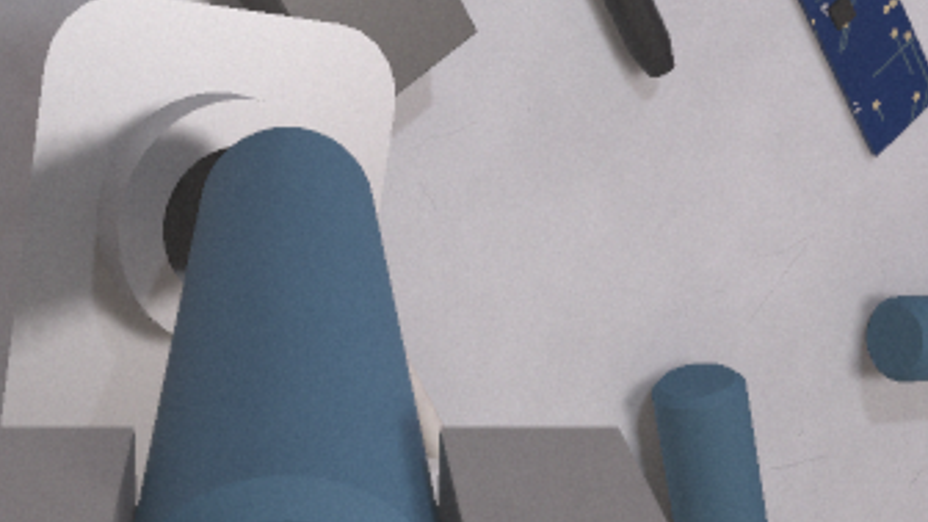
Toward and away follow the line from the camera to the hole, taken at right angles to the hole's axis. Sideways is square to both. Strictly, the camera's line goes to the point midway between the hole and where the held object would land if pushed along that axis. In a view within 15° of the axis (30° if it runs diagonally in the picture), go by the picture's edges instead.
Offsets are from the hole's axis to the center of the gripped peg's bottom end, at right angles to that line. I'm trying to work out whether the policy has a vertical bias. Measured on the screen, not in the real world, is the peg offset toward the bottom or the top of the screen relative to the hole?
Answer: Top
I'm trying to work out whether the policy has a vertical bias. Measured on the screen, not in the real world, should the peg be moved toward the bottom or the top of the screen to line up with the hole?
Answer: Bottom
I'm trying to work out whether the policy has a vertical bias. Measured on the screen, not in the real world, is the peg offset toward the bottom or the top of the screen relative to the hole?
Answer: Top
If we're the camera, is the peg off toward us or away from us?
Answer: toward us
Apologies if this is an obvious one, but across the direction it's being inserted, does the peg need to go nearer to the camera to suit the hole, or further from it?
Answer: further
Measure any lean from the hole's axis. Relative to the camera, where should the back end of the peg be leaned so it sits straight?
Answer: Away from the camera
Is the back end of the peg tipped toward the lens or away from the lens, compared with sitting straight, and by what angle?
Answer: Toward the lens, 21°
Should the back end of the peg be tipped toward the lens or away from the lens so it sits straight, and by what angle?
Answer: Away from the lens, 21°
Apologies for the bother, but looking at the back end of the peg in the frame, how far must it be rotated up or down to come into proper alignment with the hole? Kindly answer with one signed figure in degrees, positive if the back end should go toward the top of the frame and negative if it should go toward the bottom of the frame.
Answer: +15°
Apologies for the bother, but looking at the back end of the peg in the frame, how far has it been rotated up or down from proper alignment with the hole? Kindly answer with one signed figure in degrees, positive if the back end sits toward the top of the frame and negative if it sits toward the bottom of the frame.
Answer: -15°
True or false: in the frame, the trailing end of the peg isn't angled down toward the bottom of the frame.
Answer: False
